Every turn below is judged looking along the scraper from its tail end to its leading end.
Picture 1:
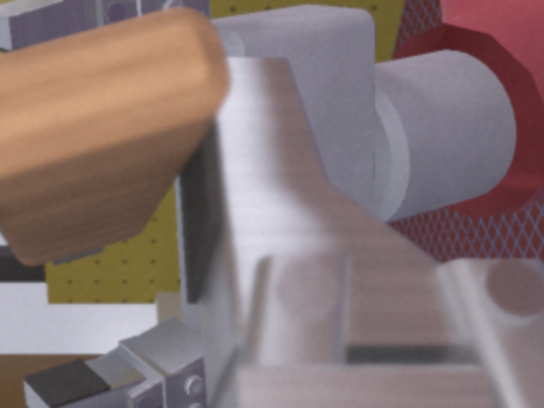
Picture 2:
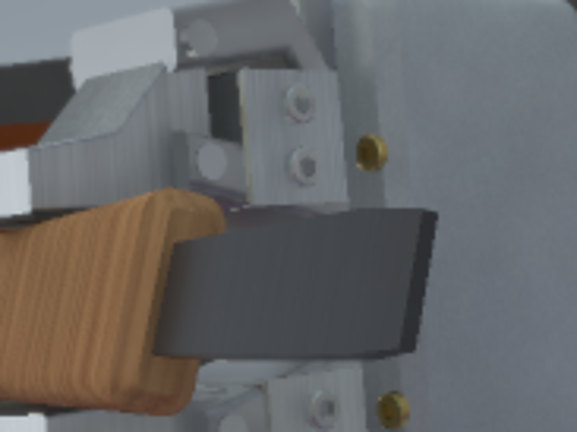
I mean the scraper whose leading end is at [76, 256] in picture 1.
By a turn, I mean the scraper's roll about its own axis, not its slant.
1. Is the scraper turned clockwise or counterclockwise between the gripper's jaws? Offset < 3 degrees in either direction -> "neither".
counterclockwise
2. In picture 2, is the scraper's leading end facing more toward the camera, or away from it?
toward
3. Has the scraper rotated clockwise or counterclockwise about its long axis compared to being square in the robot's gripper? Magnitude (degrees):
counterclockwise, 16.2 degrees
